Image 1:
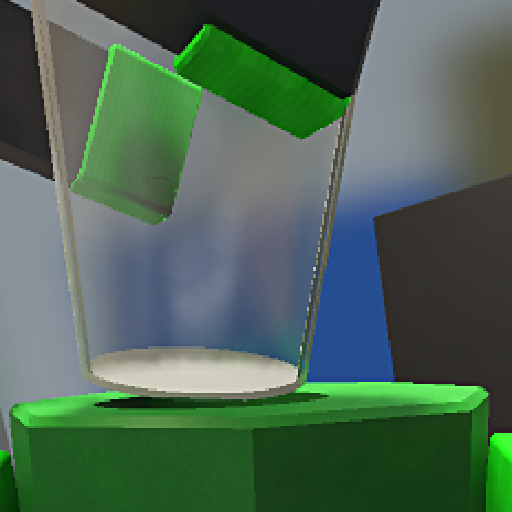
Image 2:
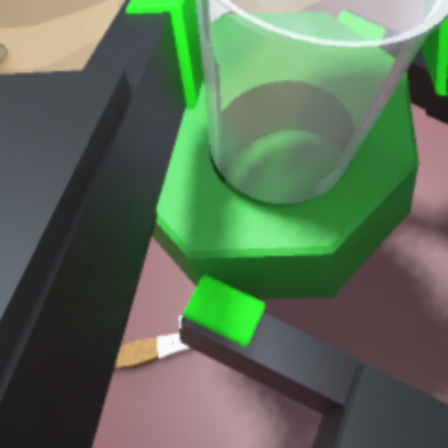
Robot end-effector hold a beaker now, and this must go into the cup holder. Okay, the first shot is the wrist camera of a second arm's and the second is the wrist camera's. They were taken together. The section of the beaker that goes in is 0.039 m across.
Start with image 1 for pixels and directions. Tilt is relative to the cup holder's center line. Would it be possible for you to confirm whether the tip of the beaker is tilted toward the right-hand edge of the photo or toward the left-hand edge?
It is tilted toward the left-hand edge.

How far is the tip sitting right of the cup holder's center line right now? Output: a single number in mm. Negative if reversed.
-2.8

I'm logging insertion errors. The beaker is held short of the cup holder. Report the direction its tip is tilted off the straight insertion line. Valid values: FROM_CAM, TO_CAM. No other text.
FROM_CAM

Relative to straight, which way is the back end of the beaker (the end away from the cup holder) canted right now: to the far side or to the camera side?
Camera side

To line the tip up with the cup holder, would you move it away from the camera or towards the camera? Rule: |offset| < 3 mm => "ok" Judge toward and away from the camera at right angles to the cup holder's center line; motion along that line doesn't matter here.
ok

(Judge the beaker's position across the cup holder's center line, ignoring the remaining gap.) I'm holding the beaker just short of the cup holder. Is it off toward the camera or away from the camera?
It's off toward the camera.
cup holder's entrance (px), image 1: (212, 399)
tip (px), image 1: (195, 372)
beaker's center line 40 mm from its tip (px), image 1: (200, 118)
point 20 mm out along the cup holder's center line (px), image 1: (206, 283)
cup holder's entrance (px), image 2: (283, 138)
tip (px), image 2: (281, 137)
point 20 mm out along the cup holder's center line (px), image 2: (277, 95)
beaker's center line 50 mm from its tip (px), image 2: (312, 8)
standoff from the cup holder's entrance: 4.8 mm
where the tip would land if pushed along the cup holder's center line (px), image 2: (283, 147)
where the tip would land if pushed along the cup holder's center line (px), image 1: (196, 400)
